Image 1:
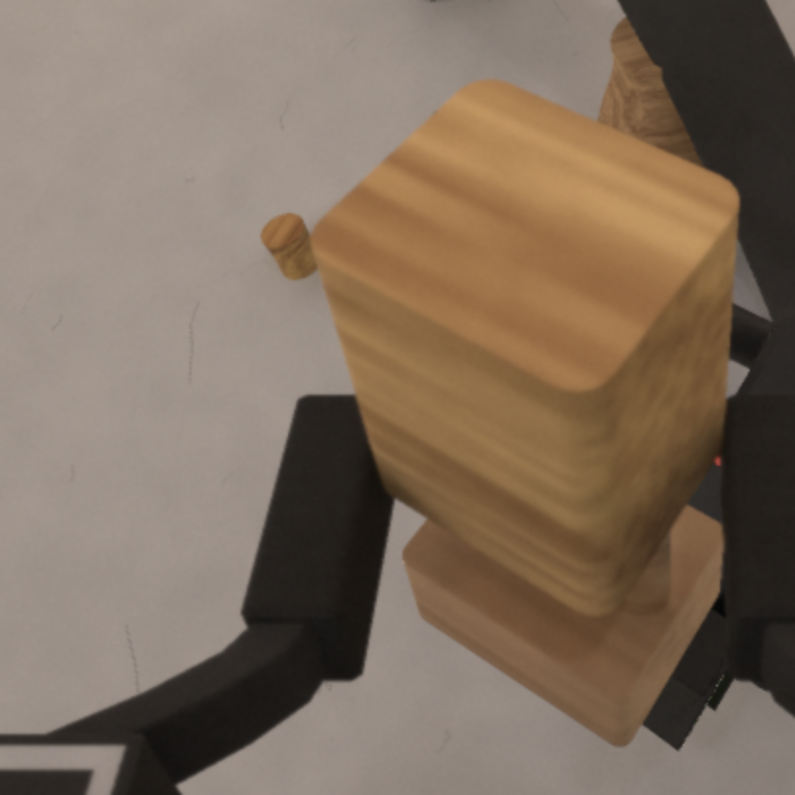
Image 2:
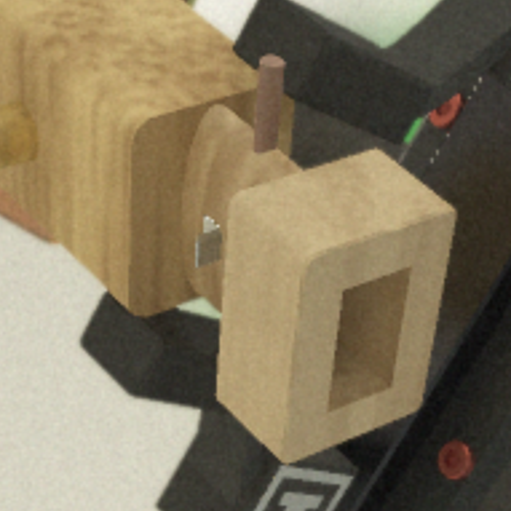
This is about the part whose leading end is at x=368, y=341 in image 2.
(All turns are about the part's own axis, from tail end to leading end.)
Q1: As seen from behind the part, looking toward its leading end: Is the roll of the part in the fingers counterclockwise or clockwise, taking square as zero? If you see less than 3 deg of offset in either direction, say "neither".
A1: clockwise
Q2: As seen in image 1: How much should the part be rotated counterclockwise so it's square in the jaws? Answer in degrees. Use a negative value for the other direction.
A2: +31
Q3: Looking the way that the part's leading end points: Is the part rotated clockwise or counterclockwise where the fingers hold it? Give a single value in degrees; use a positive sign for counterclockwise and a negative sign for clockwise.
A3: -31
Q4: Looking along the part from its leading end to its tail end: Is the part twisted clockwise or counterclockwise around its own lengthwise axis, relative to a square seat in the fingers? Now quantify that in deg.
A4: counterclockwise, 31 deg
